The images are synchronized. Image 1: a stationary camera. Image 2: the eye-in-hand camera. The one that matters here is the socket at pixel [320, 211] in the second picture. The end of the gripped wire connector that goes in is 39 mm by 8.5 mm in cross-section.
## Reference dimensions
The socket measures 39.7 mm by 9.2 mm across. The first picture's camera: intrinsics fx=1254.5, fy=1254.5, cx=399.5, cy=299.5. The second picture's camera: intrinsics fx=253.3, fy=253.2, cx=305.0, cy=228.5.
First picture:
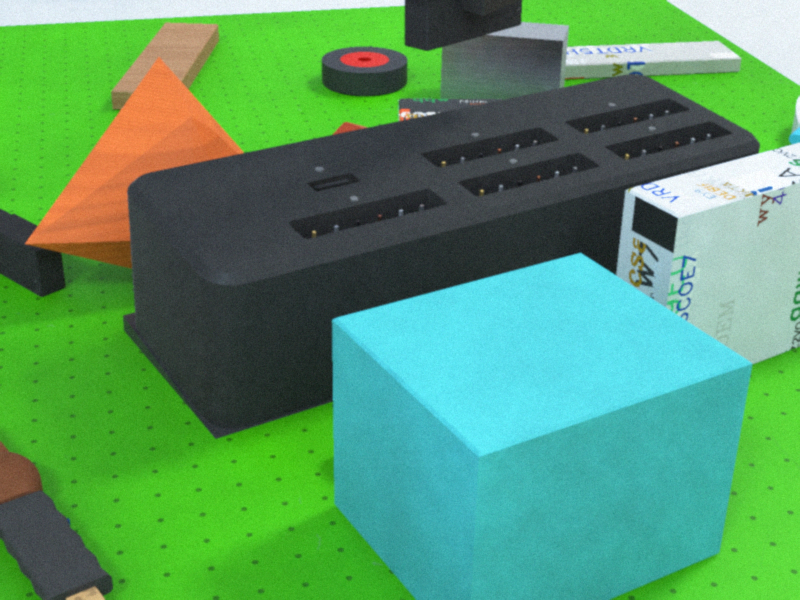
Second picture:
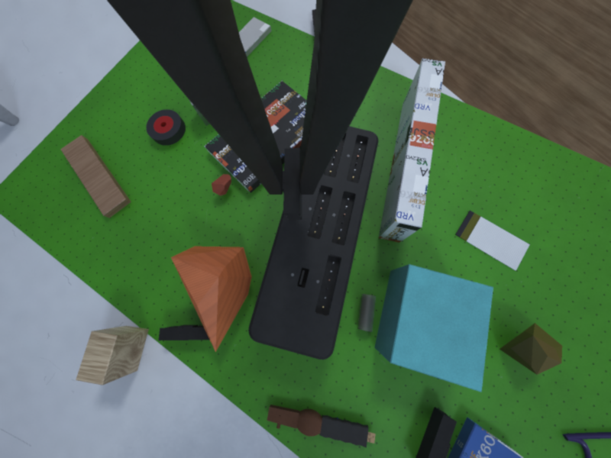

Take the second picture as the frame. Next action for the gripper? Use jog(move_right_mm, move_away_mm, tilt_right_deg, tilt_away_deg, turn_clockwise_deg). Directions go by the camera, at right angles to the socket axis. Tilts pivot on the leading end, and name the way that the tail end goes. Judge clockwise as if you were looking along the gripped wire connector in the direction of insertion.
jog(18.0, -4.1, 7, -2, 15)
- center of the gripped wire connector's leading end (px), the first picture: (464, 35)
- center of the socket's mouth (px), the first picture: (491, 146)
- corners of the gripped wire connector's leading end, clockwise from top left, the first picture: (403, 45), (498, 20), (522, 25), (427, 51)
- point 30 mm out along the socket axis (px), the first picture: (502, 39)
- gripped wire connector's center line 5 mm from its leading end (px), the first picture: (465, 16)
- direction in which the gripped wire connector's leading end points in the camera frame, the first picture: [0.00, 0.90, 0.44]
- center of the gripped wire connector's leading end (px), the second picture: (295, 190)
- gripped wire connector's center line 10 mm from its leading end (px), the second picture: (293, 183)
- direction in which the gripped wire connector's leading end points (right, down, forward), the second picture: [0.10, 0.28, 0.96]
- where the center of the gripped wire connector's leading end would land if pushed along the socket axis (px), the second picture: (295, 203)
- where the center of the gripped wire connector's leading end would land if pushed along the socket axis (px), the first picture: (457, 119)
